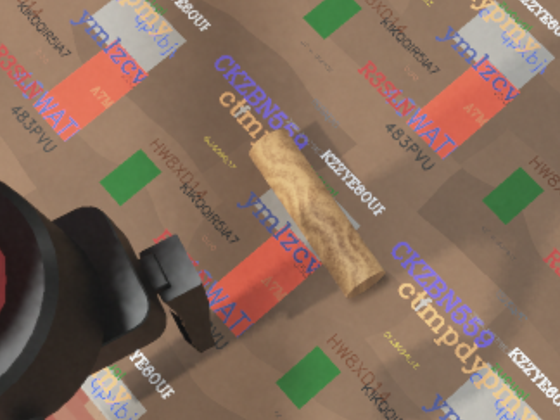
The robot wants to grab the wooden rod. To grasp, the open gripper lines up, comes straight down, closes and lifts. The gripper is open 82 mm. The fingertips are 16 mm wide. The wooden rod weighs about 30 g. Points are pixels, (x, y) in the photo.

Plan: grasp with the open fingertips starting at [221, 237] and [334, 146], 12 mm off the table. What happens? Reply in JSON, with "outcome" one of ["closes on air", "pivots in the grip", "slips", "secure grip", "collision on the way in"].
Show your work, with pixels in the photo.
Way in: clear.
The fingers overlap it by 14 mm from their tips.
Width at the pads: 24 mm
Once gripped, the pads press on it head-on.
Weight: about 30 g
Center of mass: [316, 213], 24 mm horizontally from the middle of where it's gripped
The pads can hold that.
Answer: {"outcome": "secure grip"}
